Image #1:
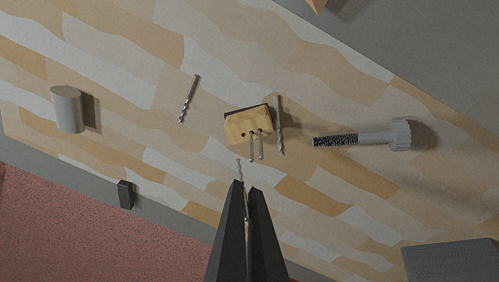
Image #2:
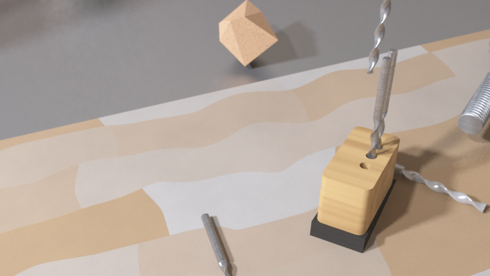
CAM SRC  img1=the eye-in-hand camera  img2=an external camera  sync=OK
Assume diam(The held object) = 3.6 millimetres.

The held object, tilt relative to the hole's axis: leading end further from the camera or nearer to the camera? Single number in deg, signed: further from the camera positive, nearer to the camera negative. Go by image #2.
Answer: -6.4
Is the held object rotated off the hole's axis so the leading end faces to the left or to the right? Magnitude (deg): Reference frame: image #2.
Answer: 4.8° left
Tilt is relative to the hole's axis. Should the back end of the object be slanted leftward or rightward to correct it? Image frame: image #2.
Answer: It should be slanted leftward.
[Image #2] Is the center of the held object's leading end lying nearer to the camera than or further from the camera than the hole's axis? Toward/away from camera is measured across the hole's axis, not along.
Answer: nearer
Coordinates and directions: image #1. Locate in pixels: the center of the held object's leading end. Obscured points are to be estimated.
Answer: (238, 159)
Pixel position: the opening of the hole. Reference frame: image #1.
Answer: (243, 134)
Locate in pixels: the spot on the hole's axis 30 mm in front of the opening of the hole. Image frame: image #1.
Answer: (242, 152)
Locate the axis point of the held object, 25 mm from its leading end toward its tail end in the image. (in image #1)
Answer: (241, 180)
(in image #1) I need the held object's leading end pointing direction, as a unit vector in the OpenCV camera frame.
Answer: [-0.13, -0.53, 0.84]
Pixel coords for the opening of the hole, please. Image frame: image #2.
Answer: (365, 165)
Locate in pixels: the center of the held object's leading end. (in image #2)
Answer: (370, 72)
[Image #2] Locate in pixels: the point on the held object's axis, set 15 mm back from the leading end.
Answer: (379, 34)
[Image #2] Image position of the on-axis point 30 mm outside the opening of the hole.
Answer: (375, 101)
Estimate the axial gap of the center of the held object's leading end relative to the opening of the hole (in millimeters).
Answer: 42.4
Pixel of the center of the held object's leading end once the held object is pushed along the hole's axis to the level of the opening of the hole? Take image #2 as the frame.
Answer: (356, 166)
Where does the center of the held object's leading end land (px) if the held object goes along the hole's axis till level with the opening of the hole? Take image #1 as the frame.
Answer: (240, 132)
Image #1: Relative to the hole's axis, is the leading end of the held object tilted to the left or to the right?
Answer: left
